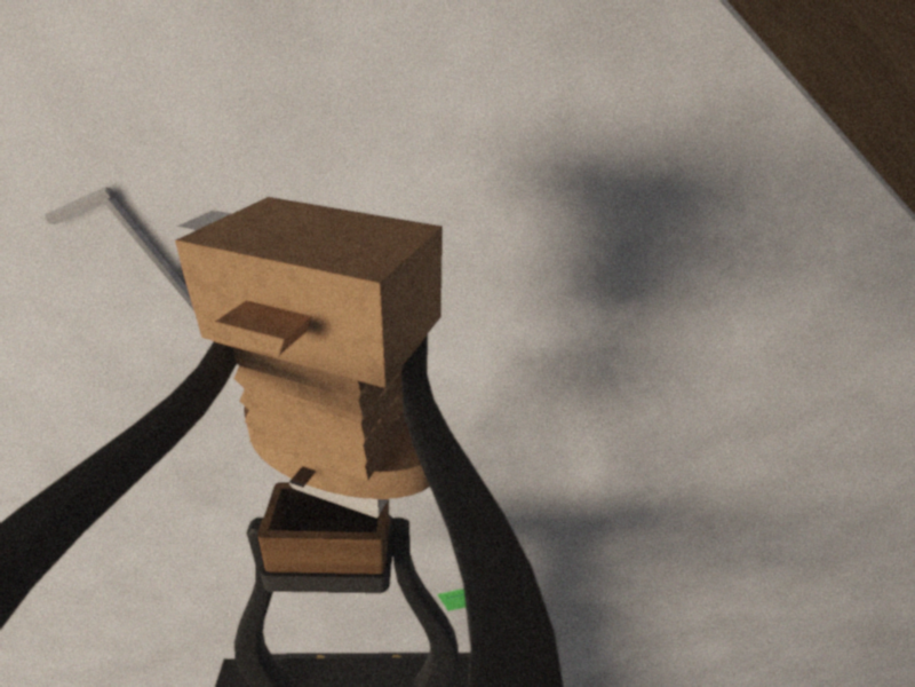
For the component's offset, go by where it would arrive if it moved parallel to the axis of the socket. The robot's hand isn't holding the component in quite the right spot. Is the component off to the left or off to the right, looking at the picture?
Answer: It's off to the right.

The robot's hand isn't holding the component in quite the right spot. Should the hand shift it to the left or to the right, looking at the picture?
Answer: It should shift it to the left.

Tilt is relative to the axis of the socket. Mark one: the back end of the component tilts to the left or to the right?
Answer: left

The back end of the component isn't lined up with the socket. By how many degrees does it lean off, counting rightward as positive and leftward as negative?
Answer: -2°

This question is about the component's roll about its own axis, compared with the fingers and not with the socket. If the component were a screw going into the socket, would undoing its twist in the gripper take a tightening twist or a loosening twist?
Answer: It would take a loosening twist of 22 degrees.

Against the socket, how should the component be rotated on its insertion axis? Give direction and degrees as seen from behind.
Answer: Anticlockwise 22°
